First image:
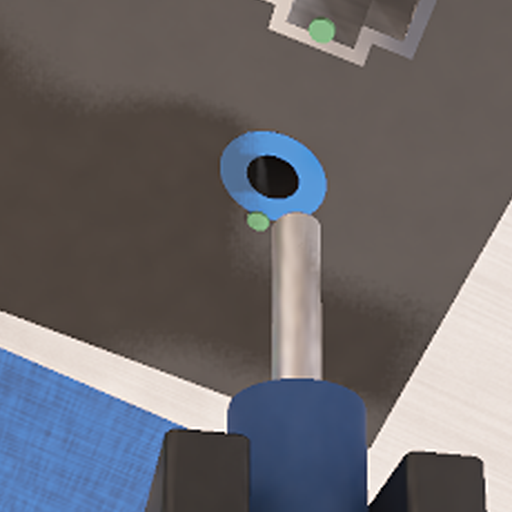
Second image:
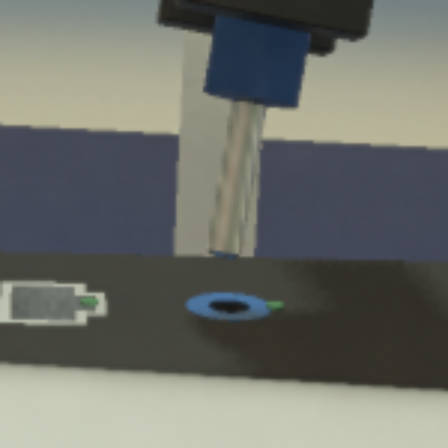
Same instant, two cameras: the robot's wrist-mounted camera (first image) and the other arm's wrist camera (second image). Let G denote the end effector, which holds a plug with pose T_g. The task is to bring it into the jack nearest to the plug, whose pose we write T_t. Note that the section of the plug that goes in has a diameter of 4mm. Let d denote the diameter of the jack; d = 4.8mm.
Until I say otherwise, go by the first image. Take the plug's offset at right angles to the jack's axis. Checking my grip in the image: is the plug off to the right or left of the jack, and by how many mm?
Right, 3.3 mm

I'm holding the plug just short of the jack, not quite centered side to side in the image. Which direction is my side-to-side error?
Rightward.

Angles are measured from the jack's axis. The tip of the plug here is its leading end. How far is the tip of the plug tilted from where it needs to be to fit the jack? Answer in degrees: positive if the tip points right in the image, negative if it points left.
-17°

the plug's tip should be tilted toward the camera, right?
no

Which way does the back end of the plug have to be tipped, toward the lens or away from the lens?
Toward the lens
